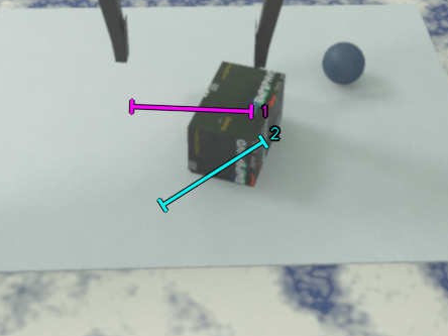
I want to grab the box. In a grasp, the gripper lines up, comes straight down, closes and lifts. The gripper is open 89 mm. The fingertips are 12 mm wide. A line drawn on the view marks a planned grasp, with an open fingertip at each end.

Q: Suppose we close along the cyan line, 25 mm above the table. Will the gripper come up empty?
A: Yes
